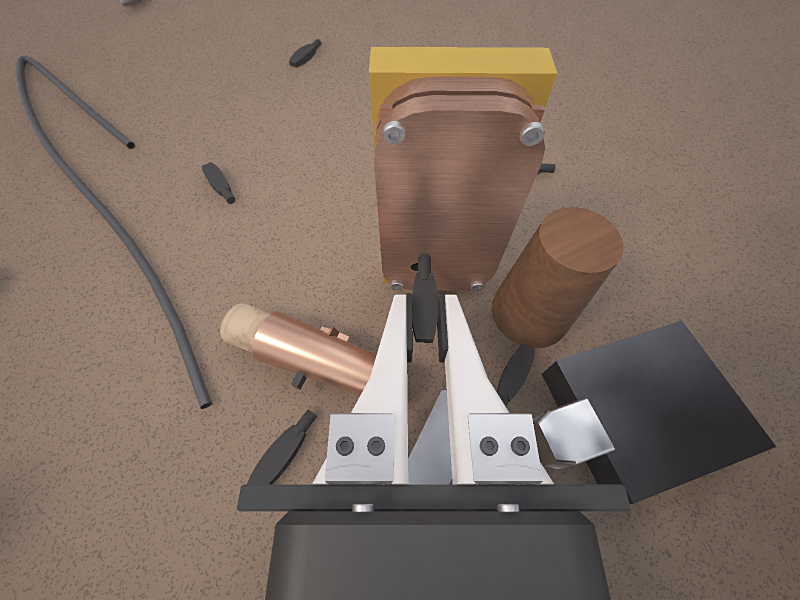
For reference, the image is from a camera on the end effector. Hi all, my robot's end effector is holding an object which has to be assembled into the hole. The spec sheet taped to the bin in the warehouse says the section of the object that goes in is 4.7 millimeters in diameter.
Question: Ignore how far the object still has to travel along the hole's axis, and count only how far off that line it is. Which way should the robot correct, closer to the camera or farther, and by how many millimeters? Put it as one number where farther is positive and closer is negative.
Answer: +6.5 mm
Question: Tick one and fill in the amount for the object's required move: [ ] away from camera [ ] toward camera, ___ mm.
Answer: Away from camera, 6.5 mm
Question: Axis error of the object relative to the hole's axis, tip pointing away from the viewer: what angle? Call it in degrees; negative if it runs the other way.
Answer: -1
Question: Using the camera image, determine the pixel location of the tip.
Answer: [424, 257]
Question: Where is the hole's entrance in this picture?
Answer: [417, 267]
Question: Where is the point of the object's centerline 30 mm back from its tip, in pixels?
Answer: [424, 334]
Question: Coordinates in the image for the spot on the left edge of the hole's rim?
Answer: [410, 267]
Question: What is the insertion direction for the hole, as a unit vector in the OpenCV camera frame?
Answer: [0.01, -0.88, 0.48]
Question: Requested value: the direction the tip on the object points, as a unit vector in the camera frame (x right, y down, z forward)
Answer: [0.03, -0.89, 0.45]
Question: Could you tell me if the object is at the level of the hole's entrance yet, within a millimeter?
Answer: Yes
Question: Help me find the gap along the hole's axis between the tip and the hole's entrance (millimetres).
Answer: 0.2 mm
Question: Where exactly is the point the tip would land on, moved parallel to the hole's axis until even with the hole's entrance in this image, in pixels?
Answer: [424, 257]
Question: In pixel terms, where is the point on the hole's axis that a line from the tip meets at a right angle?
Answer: [417, 267]
